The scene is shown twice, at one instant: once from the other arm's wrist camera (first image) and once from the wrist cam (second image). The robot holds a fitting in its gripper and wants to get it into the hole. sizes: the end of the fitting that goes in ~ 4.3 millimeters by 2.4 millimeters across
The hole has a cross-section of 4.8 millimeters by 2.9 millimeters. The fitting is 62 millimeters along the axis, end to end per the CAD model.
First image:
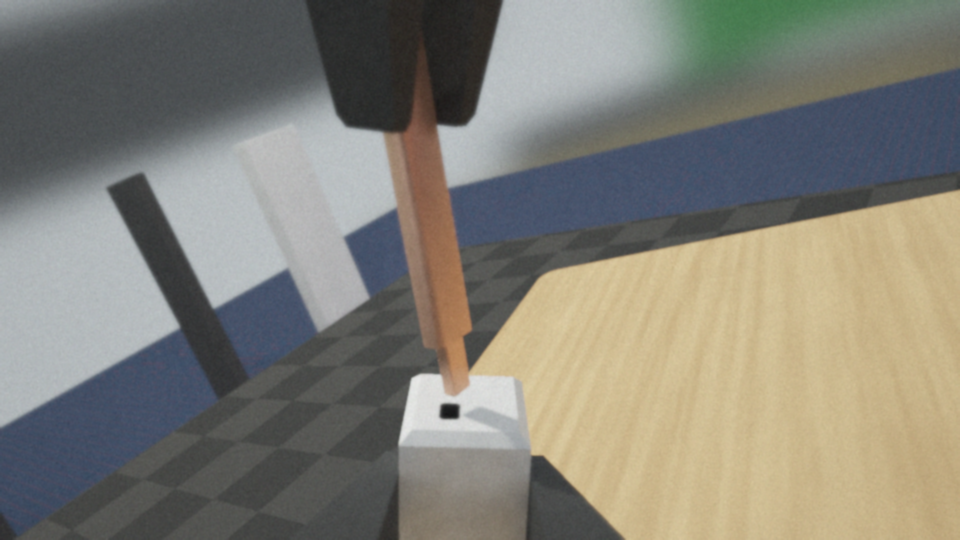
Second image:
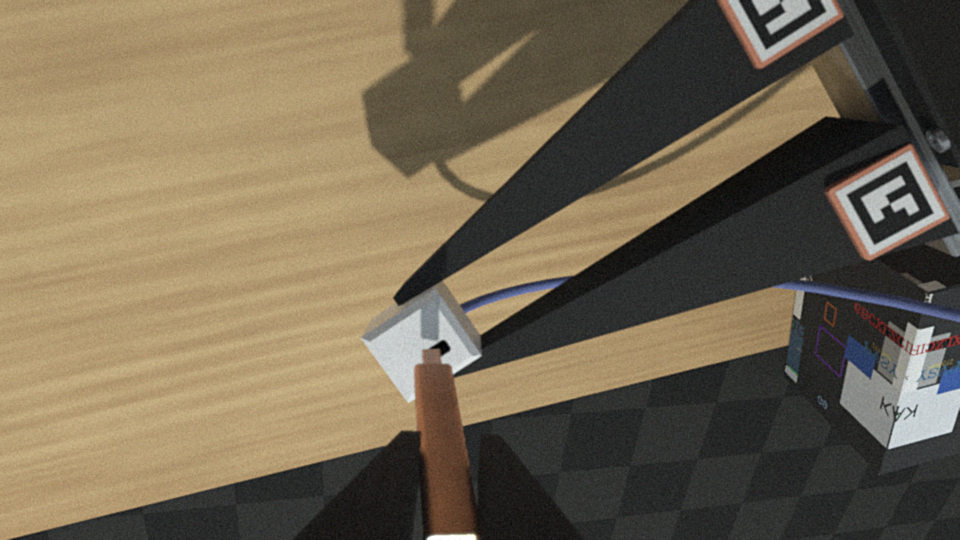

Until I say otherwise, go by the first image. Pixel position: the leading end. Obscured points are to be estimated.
[457, 389]
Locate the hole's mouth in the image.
[449, 411]
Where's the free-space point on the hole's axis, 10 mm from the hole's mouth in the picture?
[451, 353]
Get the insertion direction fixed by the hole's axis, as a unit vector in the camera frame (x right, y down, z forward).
[-0.03, 0.95, 0.31]
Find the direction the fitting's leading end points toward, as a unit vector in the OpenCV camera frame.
[0.15, 0.94, 0.31]
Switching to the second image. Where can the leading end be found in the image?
[430, 353]
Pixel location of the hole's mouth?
[438, 350]
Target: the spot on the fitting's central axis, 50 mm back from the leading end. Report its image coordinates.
[447, 493]
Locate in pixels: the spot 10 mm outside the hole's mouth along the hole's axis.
[437, 363]
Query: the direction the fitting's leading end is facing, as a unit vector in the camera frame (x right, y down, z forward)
[-0.12, -0.33, 0.94]
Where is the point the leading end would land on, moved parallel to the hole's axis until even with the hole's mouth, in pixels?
[431, 349]
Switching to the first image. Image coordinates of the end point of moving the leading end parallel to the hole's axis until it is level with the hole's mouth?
[457, 407]
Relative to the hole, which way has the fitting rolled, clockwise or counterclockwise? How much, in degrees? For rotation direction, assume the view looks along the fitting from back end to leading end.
clockwise, 37 degrees
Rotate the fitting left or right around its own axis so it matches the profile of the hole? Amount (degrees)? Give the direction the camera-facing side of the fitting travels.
right, 37 degrees
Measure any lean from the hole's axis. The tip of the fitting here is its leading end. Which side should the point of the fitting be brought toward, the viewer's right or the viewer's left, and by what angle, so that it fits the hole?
The viewer's left, 11°
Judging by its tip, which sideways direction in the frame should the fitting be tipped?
Left
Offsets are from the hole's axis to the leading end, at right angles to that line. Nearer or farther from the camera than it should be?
farther
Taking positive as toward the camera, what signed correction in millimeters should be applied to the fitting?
+1 mm
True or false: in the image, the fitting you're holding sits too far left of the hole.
False
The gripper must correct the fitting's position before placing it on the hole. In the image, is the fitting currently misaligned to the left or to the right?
To the right
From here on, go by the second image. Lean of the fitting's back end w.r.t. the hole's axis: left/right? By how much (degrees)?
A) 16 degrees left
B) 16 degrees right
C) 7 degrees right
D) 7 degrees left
C
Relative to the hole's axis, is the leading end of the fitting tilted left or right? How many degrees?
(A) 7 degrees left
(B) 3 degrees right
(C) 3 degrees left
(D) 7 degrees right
A
